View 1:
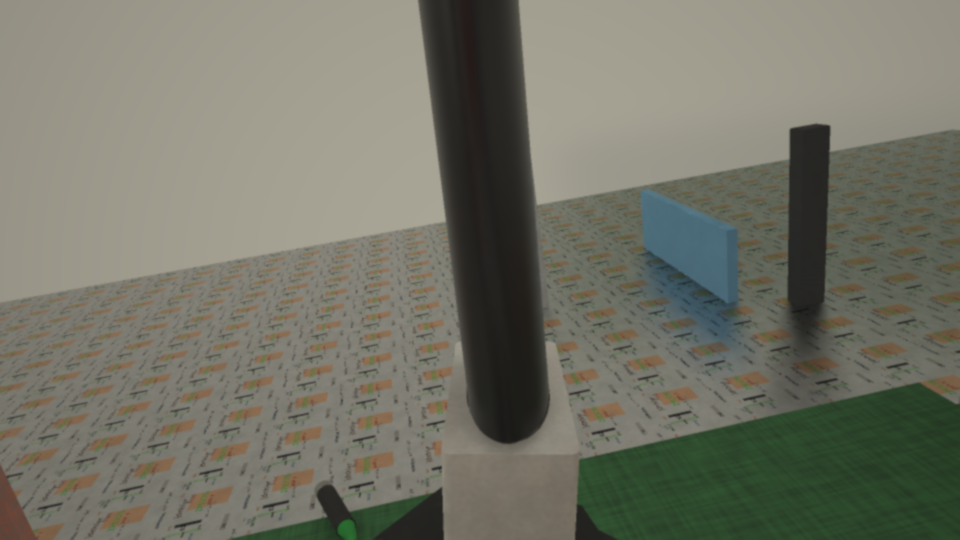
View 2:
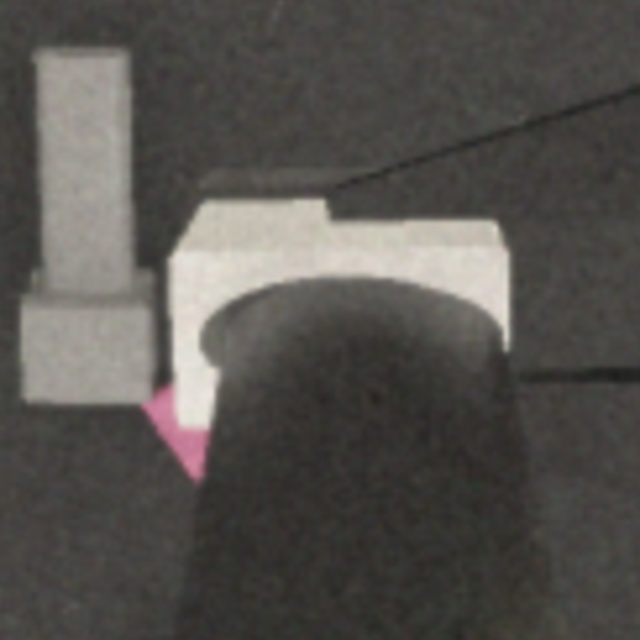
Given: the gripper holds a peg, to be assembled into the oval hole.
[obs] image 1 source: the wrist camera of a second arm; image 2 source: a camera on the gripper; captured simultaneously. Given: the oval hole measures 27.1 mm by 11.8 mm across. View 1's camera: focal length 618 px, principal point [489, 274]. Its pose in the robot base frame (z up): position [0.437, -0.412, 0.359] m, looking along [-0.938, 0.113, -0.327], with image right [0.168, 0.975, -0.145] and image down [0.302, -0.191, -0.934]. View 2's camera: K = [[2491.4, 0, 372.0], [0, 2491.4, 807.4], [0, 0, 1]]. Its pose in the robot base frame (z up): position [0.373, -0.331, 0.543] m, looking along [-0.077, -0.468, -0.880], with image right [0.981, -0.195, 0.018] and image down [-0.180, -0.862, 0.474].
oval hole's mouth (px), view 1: [507, 388]
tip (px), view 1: [509, 391]
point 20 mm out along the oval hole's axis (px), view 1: [509, 253]
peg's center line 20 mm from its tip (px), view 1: [495, 254]
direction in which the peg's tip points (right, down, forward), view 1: [0.10, 0.94, 0.32]
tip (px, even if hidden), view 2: [364, 337]
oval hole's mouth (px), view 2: [341, 338]
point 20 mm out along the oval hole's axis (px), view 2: [338, 376]
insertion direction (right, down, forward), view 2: [0.00, -0.34, 0.94]
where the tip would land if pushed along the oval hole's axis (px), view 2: [364, 336]
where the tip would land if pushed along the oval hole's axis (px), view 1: [509, 395]

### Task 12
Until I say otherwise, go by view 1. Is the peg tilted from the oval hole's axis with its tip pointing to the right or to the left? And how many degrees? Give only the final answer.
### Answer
6 degrees right

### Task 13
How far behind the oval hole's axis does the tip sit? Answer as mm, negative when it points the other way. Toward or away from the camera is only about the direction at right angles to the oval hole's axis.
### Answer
-2.2

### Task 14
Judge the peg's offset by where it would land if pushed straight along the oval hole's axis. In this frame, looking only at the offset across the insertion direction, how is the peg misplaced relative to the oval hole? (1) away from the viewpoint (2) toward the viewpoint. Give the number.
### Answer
2
